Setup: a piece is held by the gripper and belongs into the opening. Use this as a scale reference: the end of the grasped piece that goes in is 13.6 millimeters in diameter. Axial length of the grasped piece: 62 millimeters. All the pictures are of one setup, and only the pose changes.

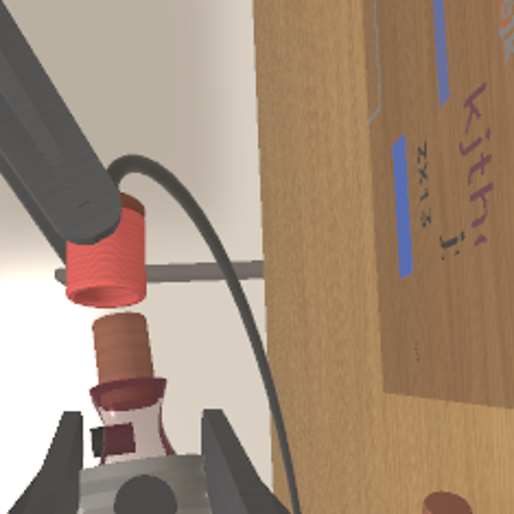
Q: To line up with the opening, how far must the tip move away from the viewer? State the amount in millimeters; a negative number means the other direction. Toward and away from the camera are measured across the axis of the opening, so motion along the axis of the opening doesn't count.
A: -7.7
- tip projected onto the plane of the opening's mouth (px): (118, 306)

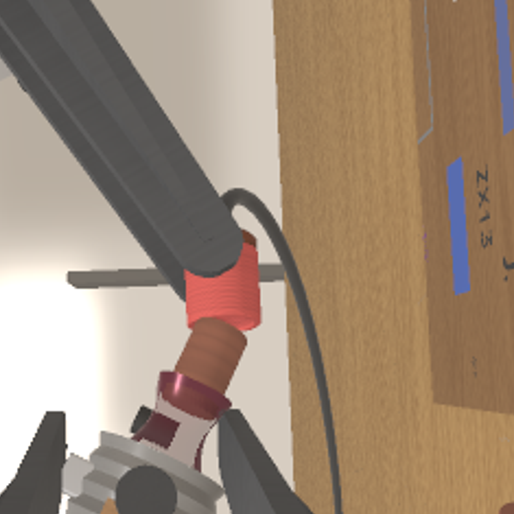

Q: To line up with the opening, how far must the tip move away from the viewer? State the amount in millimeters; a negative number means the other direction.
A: 6.5
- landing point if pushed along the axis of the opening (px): (222, 318)

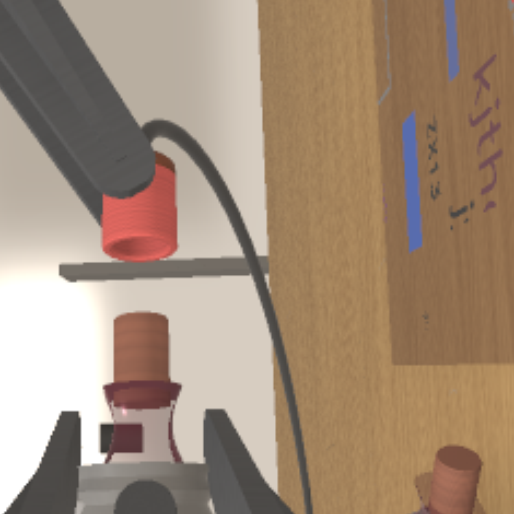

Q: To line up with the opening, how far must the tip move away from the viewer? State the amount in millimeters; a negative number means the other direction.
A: 0.0
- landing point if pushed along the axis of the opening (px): (140, 249)

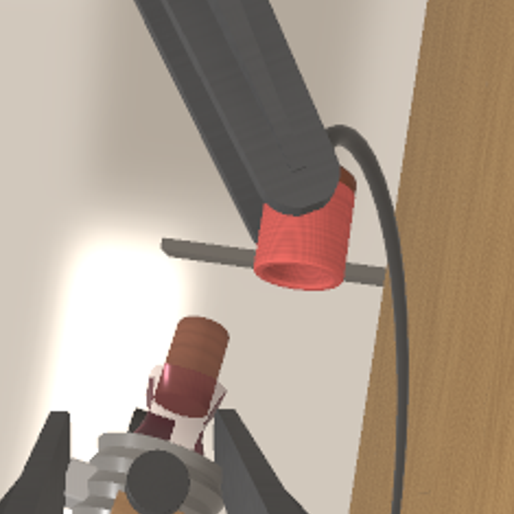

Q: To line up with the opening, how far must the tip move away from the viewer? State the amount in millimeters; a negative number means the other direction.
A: -27.9
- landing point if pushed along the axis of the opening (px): (209, 297)

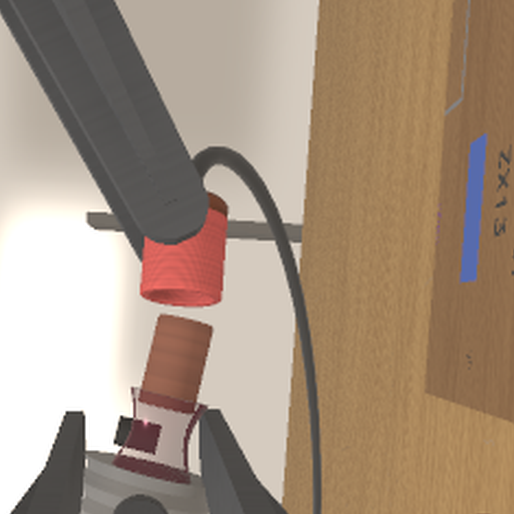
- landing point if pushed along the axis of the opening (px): (187, 304)

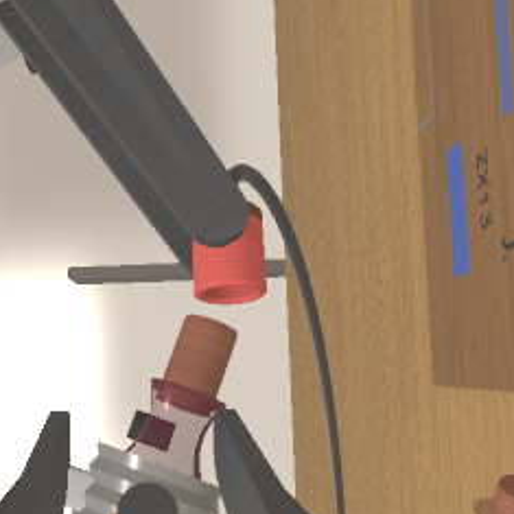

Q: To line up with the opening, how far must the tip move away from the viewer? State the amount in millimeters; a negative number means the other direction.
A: 13.2
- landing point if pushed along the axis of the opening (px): (210, 280)

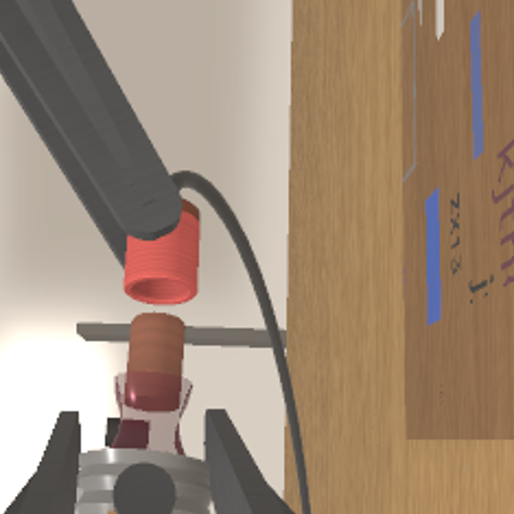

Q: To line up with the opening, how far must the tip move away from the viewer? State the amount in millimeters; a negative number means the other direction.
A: 1.8
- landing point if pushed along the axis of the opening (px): (160, 289)
